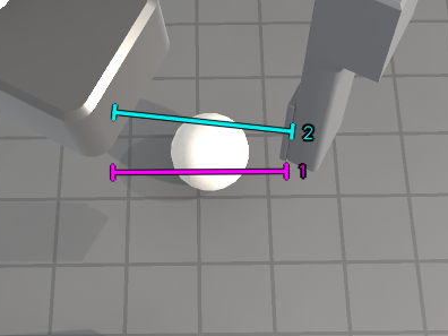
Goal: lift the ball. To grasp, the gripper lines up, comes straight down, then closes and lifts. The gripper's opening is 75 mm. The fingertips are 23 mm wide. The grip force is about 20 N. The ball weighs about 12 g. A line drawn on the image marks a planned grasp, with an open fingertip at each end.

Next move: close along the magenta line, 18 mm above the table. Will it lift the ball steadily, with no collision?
Yes
